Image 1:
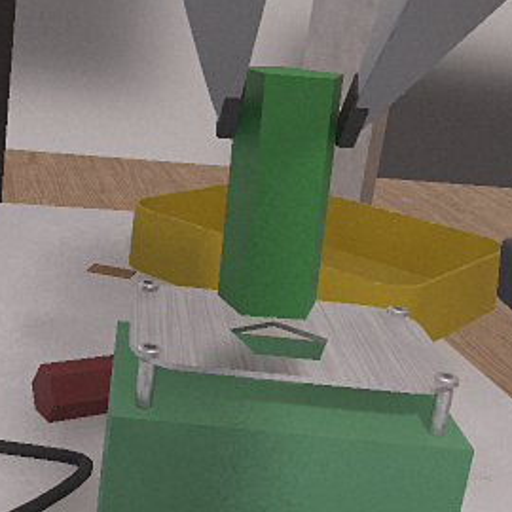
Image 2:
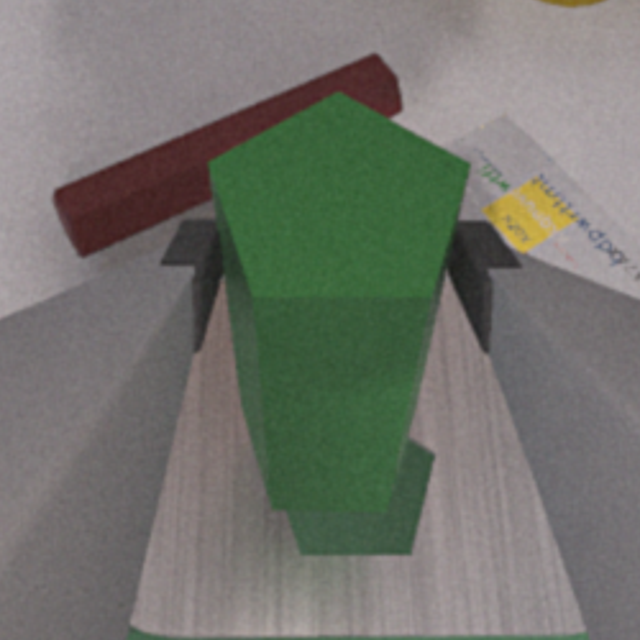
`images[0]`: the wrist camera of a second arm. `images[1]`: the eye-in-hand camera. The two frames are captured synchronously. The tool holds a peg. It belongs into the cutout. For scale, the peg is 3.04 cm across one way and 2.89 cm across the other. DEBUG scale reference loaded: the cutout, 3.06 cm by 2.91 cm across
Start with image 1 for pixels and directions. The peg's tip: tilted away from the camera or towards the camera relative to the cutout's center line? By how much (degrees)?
towards, 1°
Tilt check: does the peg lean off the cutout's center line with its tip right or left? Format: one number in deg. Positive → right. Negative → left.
2
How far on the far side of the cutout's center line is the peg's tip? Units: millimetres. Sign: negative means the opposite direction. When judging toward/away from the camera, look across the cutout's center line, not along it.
3.5
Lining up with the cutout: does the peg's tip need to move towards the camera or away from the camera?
towards
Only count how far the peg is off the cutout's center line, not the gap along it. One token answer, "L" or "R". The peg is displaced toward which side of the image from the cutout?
L
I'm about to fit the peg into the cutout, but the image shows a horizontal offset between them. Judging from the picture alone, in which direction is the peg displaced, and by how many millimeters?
Left, 5.5 mm.
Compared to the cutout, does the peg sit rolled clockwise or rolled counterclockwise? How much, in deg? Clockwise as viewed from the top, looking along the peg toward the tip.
clockwise, 1°
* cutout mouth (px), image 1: (281, 340)
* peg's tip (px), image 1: (268, 303)
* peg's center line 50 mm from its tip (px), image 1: (286, 139)
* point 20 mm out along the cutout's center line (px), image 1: (291, 277)
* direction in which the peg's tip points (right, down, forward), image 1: [-0.08, 0.96, 0.26]
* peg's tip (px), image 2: (328, 436)
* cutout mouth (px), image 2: (353, 480)
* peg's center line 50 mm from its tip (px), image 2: (336, 286)
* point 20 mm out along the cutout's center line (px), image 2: (363, 439)
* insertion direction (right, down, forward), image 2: [-0.04, 0.55, 0.84]
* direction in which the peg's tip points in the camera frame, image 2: [0.00, 0.57, 0.82]
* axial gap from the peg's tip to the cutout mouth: 9.7 mm
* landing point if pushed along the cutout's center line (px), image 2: (325, 456)
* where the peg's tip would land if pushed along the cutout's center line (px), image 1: (263, 333)
